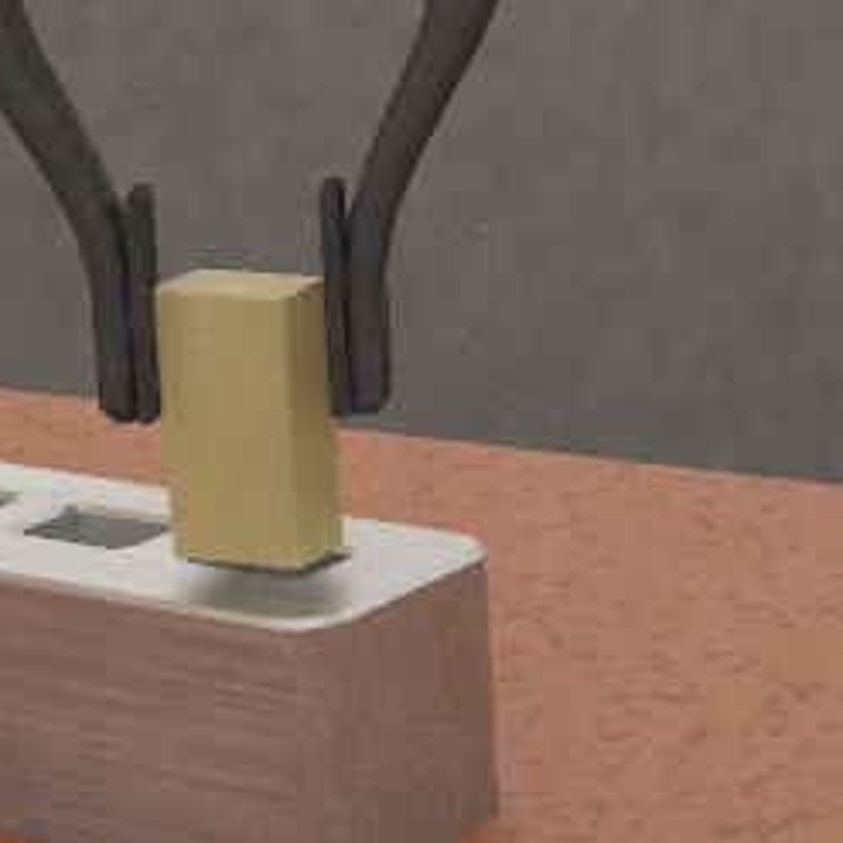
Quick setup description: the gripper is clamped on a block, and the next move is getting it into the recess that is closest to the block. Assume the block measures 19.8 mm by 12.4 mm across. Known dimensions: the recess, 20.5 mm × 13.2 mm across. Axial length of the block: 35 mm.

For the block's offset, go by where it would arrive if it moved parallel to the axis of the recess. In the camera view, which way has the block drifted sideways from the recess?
To the left

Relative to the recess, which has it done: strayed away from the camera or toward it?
toward

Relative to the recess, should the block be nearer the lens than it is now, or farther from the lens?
Farther

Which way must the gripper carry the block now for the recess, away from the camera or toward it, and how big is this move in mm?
Away from the camera, 6.5 mm.
